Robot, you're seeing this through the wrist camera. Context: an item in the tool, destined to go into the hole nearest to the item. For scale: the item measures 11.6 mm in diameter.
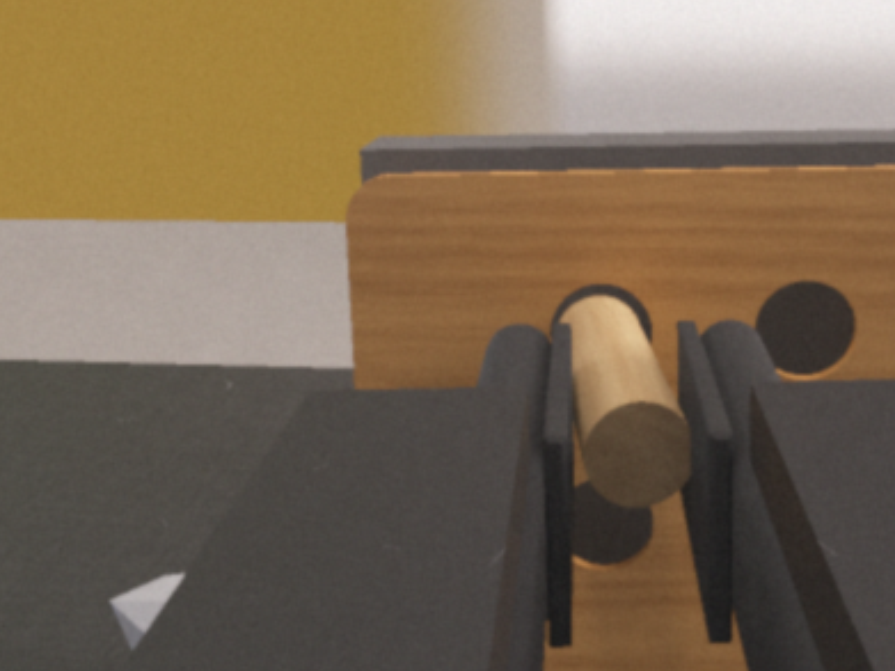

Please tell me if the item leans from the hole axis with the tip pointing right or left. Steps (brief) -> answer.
Tip at (598, 337)
30 mm back along its center line: (627, 419)
If it were straight, that would be at (597, 417)
The difference has a component of 29.9 px right
At about 9.03 px/mm, that's 29.9 / 9.03 = 3.3 mm
Its tail end leans asin(3.3 / 30) = 6° that way, so its tip points left
=> left
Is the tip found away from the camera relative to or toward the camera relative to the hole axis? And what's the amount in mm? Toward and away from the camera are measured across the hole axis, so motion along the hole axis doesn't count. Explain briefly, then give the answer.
Tip at (598, 337), hole at (601, 333)
Gap along the axis ≈ 0.8 mm
Pushed straight in, it lands at (598, 335)
Its miss has a component of 2.4 px away from the camera
Scale that way ≈ 7.05 px/mm
Offset = 2.4 / 7.05 = 0.3 mm
=> away, 0.3 mm
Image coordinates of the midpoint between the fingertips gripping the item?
(625, 402)
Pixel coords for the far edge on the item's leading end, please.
(597, 378)
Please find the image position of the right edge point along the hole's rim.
(652, 333)
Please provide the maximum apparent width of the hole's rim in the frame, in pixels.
103 px
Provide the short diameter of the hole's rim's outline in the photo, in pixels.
98 px
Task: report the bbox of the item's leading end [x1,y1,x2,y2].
[556, 296, 639, 377]
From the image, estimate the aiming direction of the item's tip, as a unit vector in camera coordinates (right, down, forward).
[-0.11, -0.18, 0.98]
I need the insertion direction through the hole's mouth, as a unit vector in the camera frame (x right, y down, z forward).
[0.00, -0.18, 0.98]
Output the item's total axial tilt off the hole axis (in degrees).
6 degrees
